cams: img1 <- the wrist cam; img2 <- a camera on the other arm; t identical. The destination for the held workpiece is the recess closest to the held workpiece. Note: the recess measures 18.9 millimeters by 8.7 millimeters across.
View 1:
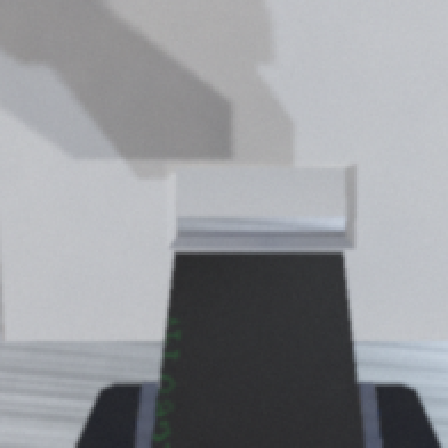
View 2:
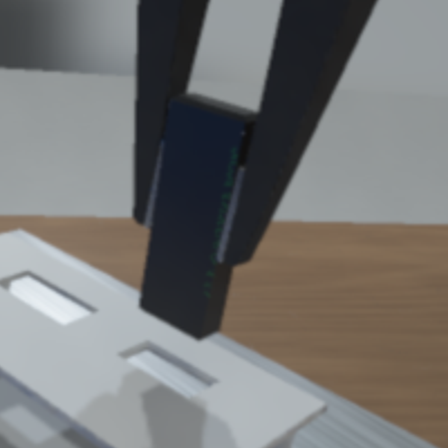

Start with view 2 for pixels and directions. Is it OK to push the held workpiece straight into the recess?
Yes. It's lined up and straight, so slide it straight in.
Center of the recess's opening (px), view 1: [261, 206]
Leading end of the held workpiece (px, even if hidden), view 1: [259, 273]
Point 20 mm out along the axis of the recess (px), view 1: [261, 332]
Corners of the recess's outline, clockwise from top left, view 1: [174, 171], [348, 171], [346, 241], [175, 241]
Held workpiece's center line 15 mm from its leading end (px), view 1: [258, 382]
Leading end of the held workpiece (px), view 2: [177, 323]
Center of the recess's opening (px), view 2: [167, 367]
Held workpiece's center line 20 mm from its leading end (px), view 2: [193, 235]
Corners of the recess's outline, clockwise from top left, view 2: [122, 354], [148, 342], [214, 380], [189, 394]
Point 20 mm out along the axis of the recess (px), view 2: [182, 285]
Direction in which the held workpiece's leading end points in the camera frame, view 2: [-0.10, 0.87, 0.48]
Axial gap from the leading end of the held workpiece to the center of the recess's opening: 11.1 mm
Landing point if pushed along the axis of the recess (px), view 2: [169, 367]
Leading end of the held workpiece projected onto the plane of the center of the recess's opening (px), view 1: [258, 208]
